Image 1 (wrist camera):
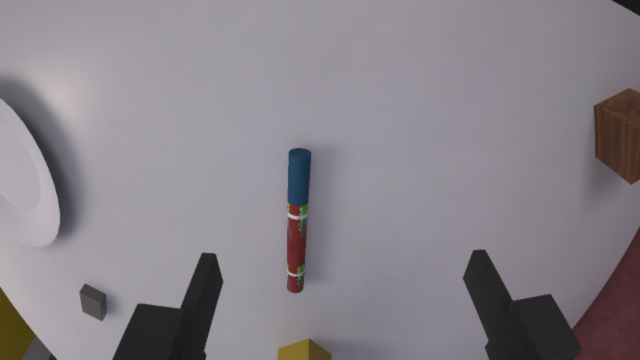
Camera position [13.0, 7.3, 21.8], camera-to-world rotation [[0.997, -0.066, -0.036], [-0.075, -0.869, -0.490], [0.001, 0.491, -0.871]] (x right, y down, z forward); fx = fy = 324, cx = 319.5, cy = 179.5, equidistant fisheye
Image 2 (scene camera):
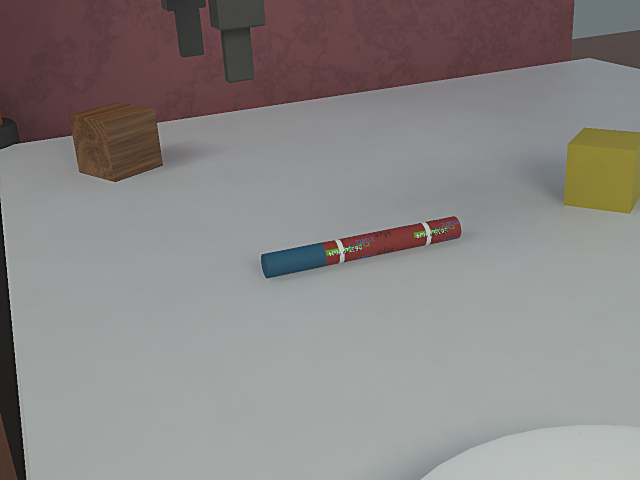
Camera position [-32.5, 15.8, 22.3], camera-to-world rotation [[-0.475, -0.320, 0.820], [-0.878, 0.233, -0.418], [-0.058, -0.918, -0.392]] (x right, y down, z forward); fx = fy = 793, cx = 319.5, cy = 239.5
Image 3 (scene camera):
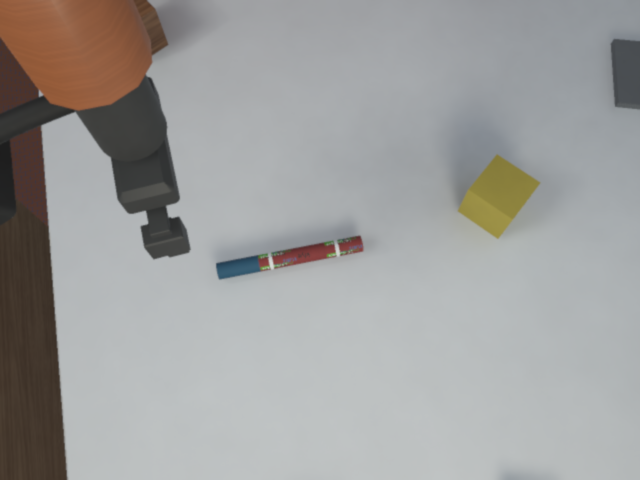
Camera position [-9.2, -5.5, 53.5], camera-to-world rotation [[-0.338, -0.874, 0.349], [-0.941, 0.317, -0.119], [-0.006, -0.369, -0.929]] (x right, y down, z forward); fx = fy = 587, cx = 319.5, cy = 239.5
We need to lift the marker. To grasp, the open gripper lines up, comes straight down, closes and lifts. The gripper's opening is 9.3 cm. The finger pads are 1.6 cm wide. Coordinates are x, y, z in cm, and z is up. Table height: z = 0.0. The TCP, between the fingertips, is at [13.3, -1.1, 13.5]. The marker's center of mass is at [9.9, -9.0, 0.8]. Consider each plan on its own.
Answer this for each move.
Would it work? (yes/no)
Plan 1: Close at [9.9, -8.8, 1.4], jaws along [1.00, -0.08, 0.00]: no
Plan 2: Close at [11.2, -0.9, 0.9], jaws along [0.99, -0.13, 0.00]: no
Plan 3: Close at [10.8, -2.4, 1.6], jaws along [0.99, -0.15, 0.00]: no
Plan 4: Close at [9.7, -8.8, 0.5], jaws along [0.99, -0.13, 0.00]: yes
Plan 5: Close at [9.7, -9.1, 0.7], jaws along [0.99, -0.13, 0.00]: yes
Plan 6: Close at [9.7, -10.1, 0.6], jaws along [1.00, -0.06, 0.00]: yes
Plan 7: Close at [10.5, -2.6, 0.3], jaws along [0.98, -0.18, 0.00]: yes
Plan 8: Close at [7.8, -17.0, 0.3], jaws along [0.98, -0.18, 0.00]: no
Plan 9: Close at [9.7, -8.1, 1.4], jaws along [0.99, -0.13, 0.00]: no
